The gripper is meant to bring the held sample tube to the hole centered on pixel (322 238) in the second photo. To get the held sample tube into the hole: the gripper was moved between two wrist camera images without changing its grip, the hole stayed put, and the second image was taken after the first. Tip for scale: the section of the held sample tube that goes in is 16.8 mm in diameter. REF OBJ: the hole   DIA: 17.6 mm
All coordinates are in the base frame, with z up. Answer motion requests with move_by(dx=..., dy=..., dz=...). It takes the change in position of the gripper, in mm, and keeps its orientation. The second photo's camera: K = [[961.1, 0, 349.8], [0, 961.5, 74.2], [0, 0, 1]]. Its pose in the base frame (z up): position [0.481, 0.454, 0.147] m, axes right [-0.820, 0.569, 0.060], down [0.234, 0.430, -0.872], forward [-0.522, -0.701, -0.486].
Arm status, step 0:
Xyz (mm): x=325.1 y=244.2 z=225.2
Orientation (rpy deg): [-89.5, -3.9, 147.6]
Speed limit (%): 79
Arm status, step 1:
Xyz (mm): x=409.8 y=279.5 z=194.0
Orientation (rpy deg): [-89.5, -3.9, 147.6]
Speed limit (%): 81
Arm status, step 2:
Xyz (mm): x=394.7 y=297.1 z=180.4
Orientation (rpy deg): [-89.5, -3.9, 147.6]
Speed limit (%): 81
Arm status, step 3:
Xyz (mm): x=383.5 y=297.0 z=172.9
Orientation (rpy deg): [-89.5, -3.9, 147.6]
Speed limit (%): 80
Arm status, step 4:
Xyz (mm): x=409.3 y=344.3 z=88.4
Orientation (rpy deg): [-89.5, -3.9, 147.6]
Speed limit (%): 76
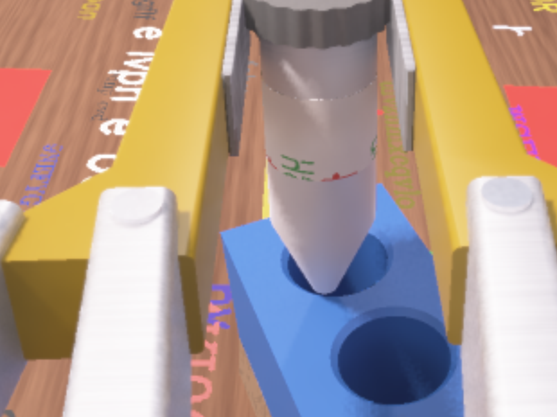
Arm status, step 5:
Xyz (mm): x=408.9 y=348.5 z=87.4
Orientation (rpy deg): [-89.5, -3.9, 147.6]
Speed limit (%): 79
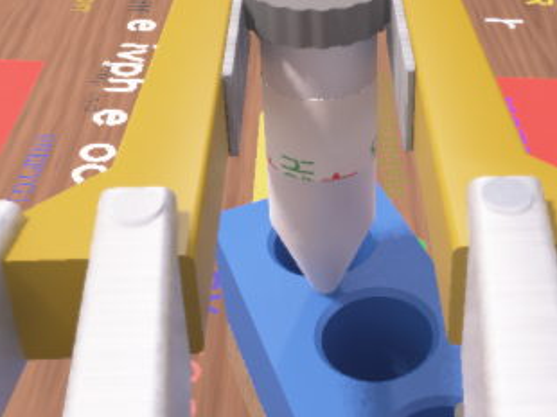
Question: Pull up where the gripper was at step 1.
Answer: x=409.8 y=279.5 z=194.0
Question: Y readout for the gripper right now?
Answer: 348.5 mm
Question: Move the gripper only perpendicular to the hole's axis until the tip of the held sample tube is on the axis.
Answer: move_by(dx=-6.2, dy=-10.2, dz=0.5)
